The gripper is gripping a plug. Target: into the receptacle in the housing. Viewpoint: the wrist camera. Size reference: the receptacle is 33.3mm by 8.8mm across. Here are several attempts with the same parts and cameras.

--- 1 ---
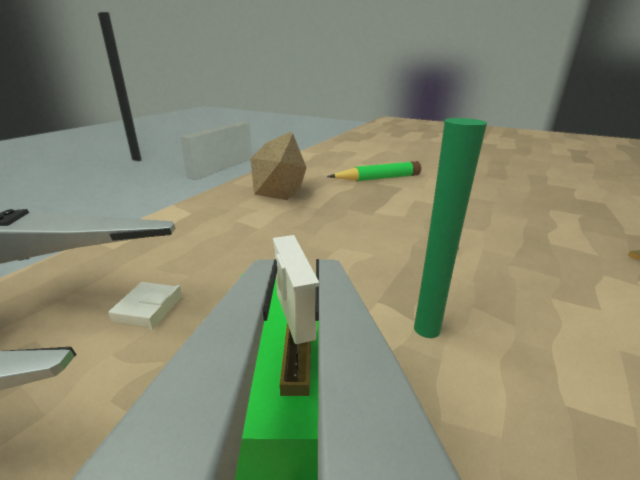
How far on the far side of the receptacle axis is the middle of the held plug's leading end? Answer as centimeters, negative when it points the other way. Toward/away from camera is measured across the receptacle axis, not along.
0.23

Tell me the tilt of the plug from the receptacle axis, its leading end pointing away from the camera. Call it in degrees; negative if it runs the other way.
2

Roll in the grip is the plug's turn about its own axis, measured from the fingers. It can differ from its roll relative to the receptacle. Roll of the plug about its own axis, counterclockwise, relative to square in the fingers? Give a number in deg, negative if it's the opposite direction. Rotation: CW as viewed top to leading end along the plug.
18

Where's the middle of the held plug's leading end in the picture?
[295, 314]

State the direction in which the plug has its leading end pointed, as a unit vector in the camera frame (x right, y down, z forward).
[-0.02, 0.87, 0.50]

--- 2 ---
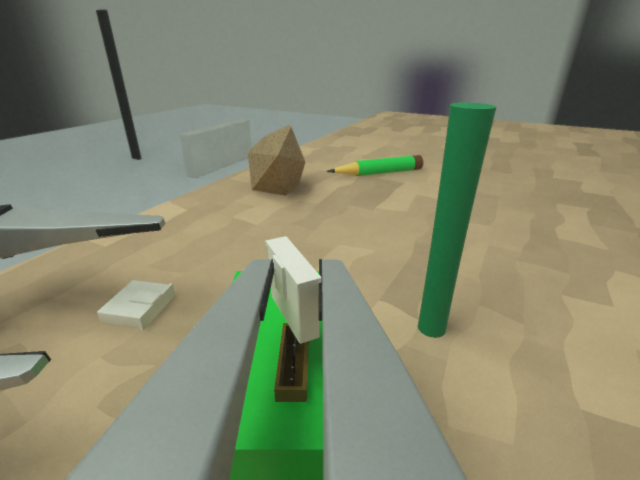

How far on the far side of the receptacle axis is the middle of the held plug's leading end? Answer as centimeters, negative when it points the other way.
0.98

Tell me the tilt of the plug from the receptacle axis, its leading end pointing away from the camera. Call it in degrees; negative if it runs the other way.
0

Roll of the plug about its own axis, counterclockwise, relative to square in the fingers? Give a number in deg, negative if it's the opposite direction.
25

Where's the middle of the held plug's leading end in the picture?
[294, 315]

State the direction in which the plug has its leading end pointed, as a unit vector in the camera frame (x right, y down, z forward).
[0.01, 0.88, 0.47]

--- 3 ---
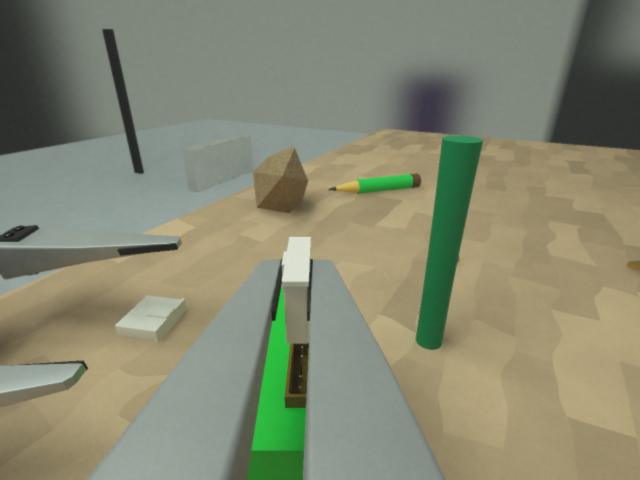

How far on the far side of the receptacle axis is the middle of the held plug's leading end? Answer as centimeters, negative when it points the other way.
0.00

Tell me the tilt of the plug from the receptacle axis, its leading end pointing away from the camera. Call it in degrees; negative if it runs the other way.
0

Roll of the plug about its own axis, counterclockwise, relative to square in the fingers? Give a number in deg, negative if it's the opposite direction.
0

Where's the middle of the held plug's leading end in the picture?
[299, 316]

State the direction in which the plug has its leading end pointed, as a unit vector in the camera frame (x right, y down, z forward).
[0.00, 0.90, 0.44]

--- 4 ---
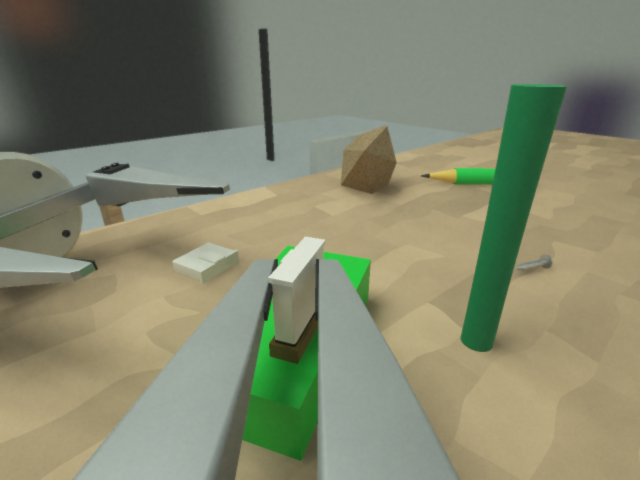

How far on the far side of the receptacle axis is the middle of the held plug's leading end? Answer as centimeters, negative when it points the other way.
0.00

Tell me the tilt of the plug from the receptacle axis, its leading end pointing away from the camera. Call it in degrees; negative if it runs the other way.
0

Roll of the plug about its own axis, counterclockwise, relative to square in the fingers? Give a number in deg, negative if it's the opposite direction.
-19

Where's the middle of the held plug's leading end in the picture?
[301, 316]

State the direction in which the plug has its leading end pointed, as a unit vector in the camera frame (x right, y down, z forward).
[0.00, 0.90, 0.44]
